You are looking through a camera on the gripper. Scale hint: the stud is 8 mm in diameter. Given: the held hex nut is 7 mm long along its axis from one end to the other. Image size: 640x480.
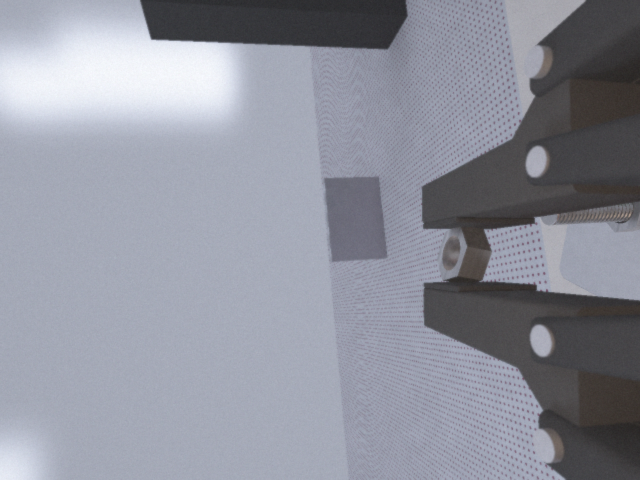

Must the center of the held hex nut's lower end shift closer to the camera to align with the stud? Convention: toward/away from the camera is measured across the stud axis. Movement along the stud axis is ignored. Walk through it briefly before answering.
Leading end at (475, 257), stud at (548, 212)
Gap along the axis ≈ 29.5 mm
Pushed straight on, it lands at (576, 250)
Its miss has a component of 25.5 px closer to the camera
Scale that way ≈ 2.69 px/mm
Offset = 25.5 / 2.69 = 9.5 mm
Final answer: No
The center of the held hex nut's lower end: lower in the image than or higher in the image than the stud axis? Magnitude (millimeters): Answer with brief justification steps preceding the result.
Leading end at (475, 257), stud at (548, 212)
Gap along the axis ≈ 29.5 mm
Pushed straight on, it lands at (576, 250)
Its miss has a component of 40.3 px down in the image
Scale that way ≈ 3.64 px/mm
Offset = 40.3 / 3.64 = 11.1 mm
Final answer: 11.1 mm lower
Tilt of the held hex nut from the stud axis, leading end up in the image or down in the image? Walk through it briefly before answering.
Leading end at (475, 257)
10 mm back along its center line: (439, 250)
If it were straight, that would be at (438, 260)
The difference has a component of 9.5 px up in the image
At about 4.07 px/mm, that's 9.5 / 4.07 = 2.3 mm
Its tail end leans asin(2.3 / 10) = 13° that way, so its leading end points down in the image
Final answer: Down
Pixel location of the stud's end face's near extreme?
(558, 210)
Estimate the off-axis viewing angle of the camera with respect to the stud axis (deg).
51
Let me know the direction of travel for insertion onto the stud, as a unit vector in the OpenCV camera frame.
[0.98, -0.06, 0.21]
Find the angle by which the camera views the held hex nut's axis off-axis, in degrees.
60
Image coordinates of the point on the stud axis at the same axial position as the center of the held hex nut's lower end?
(454, 216)
